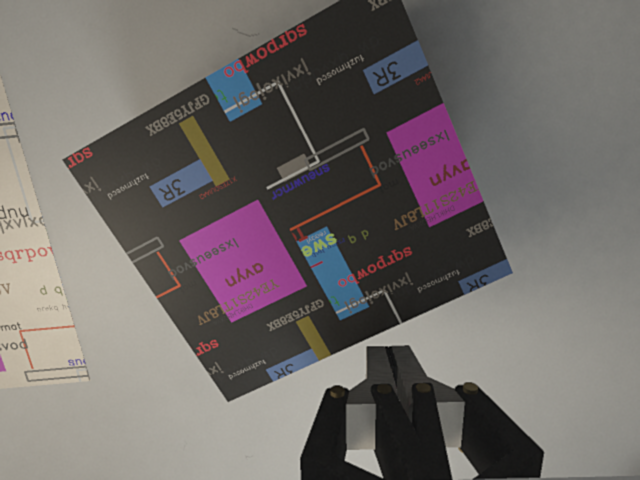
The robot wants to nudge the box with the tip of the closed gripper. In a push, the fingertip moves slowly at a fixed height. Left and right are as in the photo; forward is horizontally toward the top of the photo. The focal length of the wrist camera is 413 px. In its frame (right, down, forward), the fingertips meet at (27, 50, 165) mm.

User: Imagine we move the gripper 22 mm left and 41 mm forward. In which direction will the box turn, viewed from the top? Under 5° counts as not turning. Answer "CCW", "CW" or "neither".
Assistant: neither
